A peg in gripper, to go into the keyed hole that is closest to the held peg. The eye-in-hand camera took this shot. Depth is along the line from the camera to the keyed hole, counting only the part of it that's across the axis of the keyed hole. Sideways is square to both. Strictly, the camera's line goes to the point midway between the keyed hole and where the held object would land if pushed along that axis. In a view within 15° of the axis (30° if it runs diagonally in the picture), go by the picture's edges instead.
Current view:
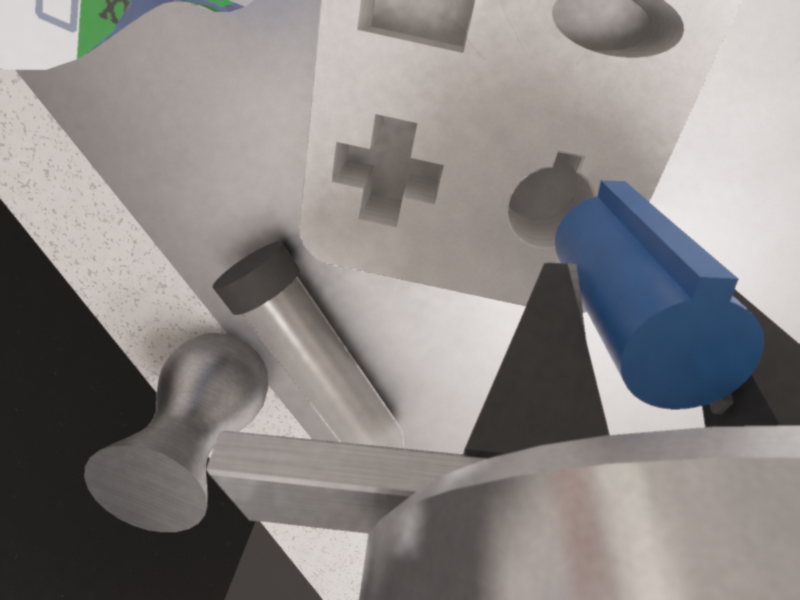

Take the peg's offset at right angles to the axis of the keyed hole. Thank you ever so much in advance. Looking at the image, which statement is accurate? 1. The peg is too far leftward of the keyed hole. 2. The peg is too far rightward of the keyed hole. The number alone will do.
2
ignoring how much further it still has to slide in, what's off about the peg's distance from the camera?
it's too far
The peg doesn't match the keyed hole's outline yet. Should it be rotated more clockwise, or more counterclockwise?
It should be rotated more clockwise.
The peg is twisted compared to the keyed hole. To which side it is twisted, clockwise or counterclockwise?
Counterclockwise
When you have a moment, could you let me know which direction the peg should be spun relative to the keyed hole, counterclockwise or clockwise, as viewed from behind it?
Clockwise
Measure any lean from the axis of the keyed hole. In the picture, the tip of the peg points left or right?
left
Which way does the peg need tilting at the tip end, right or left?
Right
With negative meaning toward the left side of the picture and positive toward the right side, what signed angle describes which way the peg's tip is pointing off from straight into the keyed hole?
-3°
